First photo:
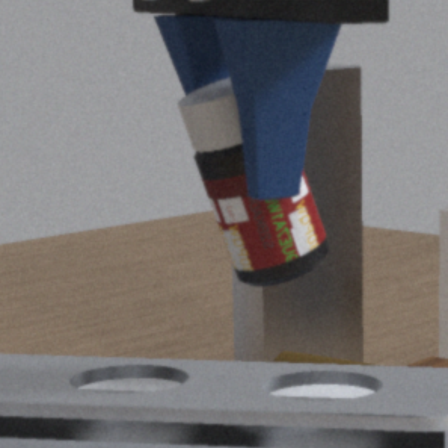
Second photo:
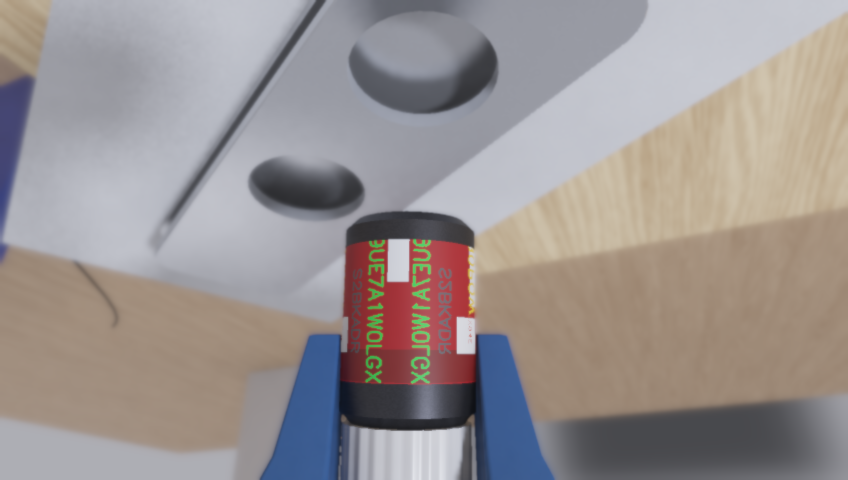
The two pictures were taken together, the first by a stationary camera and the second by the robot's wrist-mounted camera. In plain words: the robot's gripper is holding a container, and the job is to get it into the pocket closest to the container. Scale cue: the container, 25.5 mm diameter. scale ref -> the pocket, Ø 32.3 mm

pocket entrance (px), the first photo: (322, 385)
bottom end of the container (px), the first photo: (286, 269)
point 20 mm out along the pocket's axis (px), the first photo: (321, 311)
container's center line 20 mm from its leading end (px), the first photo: (261, 198)
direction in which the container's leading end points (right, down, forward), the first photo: [0.30, 0.88, 0.38]
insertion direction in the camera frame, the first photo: [0.00, 0.97, 0.26]
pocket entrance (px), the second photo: (422, 75)
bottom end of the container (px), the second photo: (410, 223)
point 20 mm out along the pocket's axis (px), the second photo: (423, 149)
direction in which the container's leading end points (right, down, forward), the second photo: [0.01, -0.98, 0.19]
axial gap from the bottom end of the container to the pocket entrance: 3.2 cm
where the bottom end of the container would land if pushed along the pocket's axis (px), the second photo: (411, 104)
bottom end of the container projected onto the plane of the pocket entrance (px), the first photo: (288, 386)
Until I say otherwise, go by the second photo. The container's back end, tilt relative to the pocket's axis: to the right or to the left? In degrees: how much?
1.0 degrees left
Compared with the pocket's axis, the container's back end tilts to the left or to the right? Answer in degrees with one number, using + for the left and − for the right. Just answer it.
1.0
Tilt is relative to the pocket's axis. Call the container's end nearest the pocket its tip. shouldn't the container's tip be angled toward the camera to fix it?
no
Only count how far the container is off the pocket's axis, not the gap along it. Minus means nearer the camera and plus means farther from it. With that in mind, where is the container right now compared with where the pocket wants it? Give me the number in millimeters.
+9 mm
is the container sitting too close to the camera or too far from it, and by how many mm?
too far from the camera, 9 mm
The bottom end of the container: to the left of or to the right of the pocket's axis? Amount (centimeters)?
0.3 cm left
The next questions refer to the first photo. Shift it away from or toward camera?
Away
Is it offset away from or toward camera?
Toward
